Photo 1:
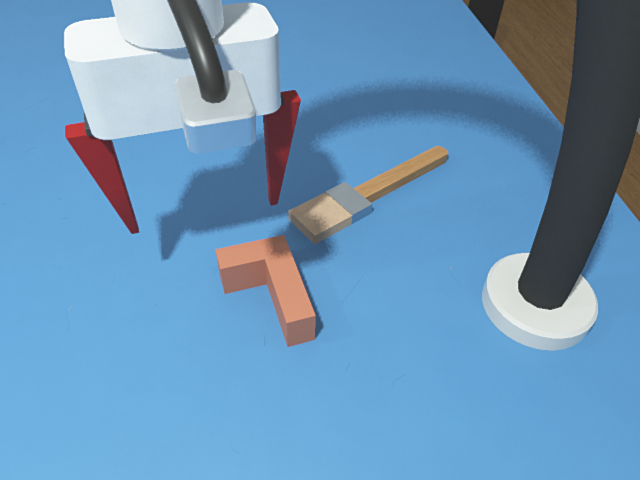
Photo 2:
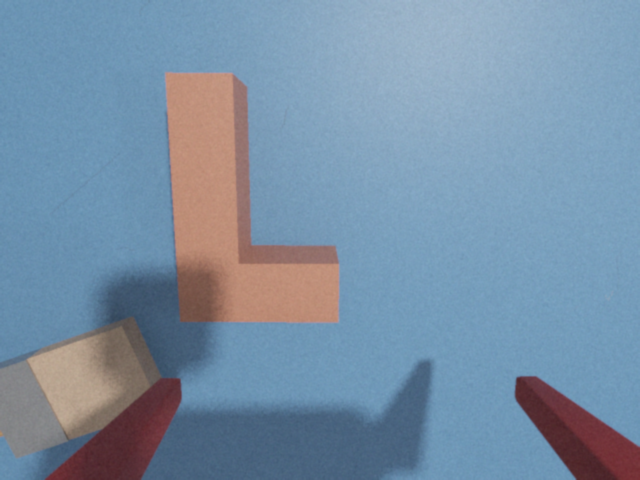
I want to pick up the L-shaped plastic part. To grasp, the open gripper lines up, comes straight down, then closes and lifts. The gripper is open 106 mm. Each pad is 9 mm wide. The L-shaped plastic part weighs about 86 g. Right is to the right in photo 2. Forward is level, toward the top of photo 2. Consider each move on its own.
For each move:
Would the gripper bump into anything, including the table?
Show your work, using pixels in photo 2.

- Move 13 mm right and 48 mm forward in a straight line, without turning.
Path of the gripper's tip: [348, 387] to [393, 240]
Height above the table: 63 mm to 63 mm
Nothing is in the way.
Answer: No

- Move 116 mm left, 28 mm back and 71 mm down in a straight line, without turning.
Path of the gripper's tip: [348, 387] to [98, 364]
Height above the table: 63 mm to -8 mm
After 100 mm, a finger hits the paintbrush at [25, 363].
Answer: Yes
